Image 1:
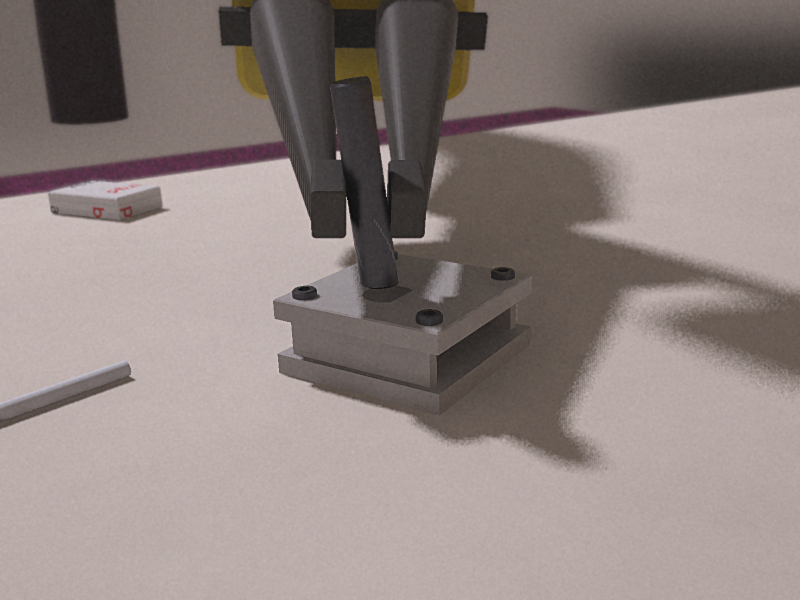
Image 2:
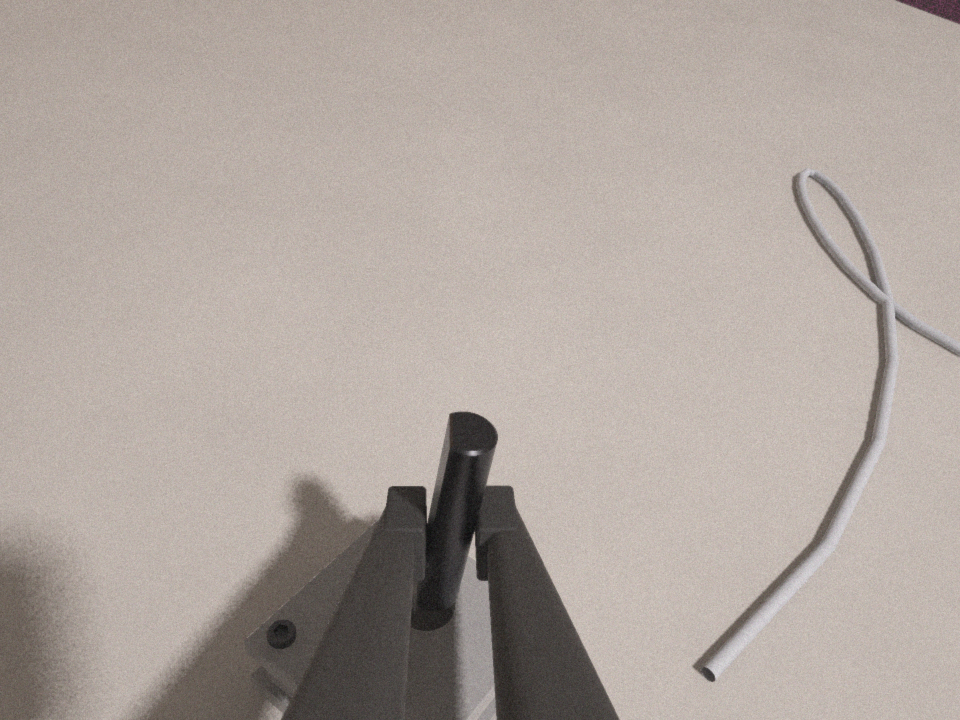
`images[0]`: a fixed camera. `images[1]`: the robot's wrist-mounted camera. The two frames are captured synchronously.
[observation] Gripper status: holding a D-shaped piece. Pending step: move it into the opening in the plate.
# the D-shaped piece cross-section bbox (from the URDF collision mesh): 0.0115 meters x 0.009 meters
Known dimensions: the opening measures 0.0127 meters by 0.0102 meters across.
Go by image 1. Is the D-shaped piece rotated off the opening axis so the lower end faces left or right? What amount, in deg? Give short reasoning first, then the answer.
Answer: Lower end at (383, 281)
30 mm back along its center line: (366, 159)
If it were straight, that would be at (378, 157)
The difference has a component of 12.3 px left
At about 4.36 px/mm, that's 12.3 / 4.36 = 2.8 mm
Its top leans asin(2.8 / 30) = 5° that way, so its lower end points right
=> Right, 5°
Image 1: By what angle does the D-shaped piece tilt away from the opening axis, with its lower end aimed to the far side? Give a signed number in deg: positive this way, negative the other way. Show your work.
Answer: If it were straight, the D-shaped piece would be seen about 72° from end-on
It's seen about 70° from end-on
Its top leans 72 - 70 = 2° to the near side, so its lower end points to the far side
=> 2
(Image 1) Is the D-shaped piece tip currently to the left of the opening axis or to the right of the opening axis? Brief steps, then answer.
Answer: Lower end at (383, 281), opening at (388, 293)
Gap along the axis ≈ 3.8 mm
Pushed straight in, it lands at (384, 295)
Its miss has a component of 4.2 px left
Scale that way ≈ 4.1 px/mm
Offset = 4.2 / 4.1 = 1.0 mm
=> Left
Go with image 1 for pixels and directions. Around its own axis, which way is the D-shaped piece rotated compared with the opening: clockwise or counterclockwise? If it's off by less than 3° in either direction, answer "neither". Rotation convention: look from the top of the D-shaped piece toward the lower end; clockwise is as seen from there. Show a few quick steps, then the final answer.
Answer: Across its lower end, its midline runs from (367, 283) to (400, 278)
Matched to the opening, that would run from (370, 279) to (397, 282)
So it's rolled about 38° counterclockwise
=> Counterclockwise
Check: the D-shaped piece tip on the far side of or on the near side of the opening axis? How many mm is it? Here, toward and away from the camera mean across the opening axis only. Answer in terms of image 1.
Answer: Near side, 1.4 mm
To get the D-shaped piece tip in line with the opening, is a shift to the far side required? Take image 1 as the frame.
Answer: Yes
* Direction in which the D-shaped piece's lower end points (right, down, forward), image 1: [0.12, 0.93, 0.35]
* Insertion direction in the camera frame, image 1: [0.03, 0.95, 0.32]
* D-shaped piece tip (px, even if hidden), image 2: (431, 589)
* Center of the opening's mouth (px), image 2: (426, 605)
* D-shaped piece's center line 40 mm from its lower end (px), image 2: (460, 460)
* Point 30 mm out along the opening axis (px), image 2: (431, 517)
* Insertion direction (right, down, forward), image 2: [-0.08, 0.76, 0.64]
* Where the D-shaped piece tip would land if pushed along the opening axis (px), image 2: (431, 600)
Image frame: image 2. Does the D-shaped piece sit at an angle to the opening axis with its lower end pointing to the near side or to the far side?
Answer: Near side
